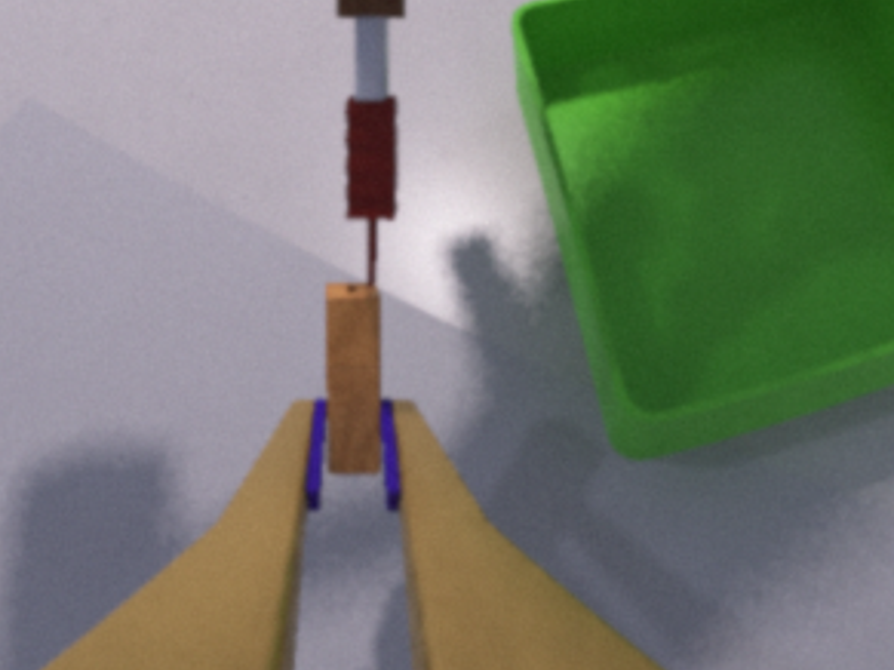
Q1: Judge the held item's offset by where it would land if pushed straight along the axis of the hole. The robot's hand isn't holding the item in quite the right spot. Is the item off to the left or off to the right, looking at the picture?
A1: It's off to the right.
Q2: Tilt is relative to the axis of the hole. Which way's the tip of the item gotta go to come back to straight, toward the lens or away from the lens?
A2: Toward
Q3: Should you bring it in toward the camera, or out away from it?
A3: Out away from it
